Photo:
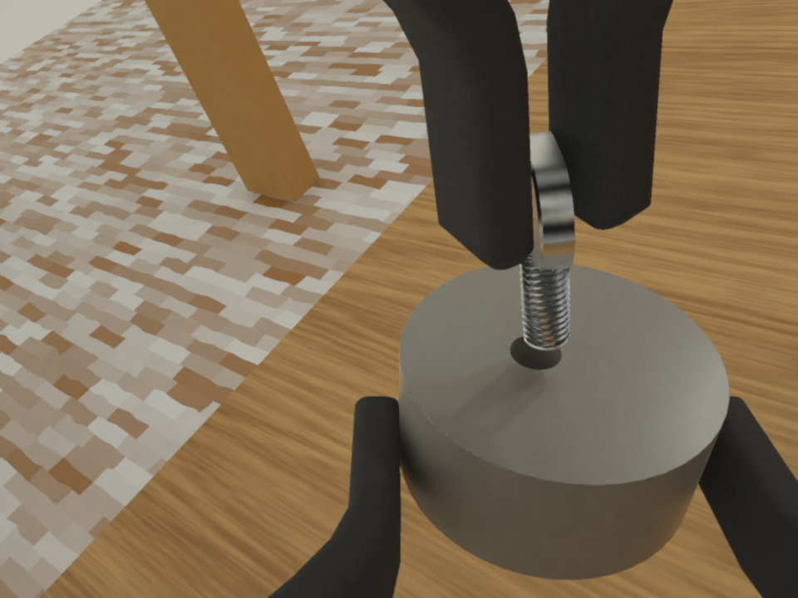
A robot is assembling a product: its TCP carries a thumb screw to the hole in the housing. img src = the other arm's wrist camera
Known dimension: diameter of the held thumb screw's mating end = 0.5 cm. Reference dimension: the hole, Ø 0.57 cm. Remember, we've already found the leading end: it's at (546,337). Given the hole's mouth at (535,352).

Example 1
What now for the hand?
Tilt the thumb screw's rear end 9 deg right, pivoting on its leading end. Move the thumb screw 0.0009 m left and 0.0010 m farther from the camera. Then push it straight in.
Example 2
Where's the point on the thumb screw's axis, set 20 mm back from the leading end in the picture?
(541,169)
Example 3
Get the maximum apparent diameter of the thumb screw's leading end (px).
46 px
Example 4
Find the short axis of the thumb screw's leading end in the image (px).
28 px
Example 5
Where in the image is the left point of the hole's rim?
(510,347)
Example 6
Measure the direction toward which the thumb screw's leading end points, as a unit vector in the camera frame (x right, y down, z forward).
[0.14, 0.81, 0.57]
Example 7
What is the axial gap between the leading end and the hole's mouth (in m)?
0.0033 m
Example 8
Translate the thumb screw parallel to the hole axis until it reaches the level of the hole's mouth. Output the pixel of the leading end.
(542,359)
